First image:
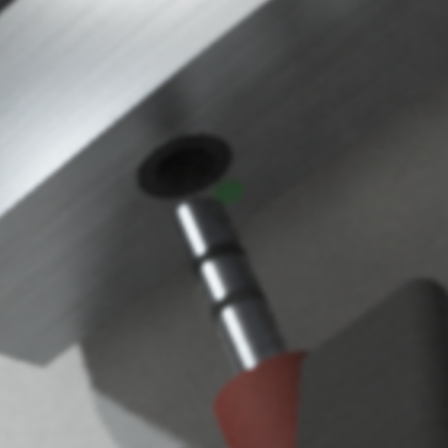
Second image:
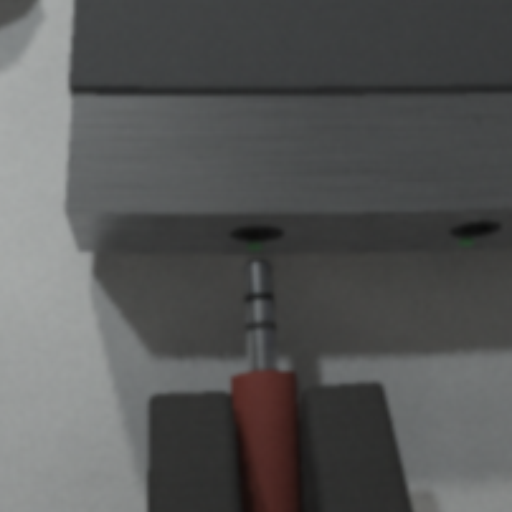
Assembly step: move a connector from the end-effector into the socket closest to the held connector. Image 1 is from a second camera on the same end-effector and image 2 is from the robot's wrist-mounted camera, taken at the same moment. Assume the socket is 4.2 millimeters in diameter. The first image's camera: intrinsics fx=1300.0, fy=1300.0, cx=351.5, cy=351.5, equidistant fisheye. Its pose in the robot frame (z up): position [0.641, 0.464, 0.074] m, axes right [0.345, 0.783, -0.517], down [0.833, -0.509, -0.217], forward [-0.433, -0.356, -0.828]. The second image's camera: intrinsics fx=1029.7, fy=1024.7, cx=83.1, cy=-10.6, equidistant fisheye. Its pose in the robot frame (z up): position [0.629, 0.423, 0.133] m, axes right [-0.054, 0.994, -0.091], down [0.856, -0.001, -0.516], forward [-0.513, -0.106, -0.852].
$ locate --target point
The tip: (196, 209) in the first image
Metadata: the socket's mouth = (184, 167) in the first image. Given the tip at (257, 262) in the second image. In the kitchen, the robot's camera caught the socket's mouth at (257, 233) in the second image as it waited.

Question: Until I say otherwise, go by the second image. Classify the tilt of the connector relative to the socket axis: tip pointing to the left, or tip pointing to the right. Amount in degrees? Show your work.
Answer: Tip at (257, 262)
20 mm back along its center line: (265, 425)
If it were straight, that would be at (257, 425)
The difference has a component of 8.6 px to the right
At about 8.73 px/mm, that's 8.6 / 8.73 = 1.0 mm
Its back end leans asin(1.0 / 20) = 3° that way, so its tip points to the left
Answer: left, 3°
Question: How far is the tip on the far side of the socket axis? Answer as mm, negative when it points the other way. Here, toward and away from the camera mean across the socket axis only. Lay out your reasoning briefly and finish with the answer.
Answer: The second image: tip at (257, 262), socket at (257, 233)
The first image: tip at (196, 209), socket at (184, 167)
Let g be the gap along the axis, d the offset away from the second image's camera, and s the offset to the right in the second image
s ≈ 0.0 mm
In the second image it looks 3.4 mm out along the axis: 0.95 g + 0.3 d = 3.4
In the first image it looks -0.2 mm across the axis (right is positive): 0.52 d + 0.85 s = -0.2
Solving: g = 3.7 mm, d = -0.4 mm
Answer: -0.4
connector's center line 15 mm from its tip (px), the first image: (281, 402)
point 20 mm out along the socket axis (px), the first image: (281, 428)
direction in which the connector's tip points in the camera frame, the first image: [-0.39, -0.81, 0.44]
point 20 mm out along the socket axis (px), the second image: (257, 394)
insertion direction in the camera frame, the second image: [0.05, -0.86, 0.51]
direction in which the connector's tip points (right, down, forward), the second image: [0.00, -0.86, 0.51]
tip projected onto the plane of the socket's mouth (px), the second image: (257, 232)
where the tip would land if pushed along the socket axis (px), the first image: (180, 164)
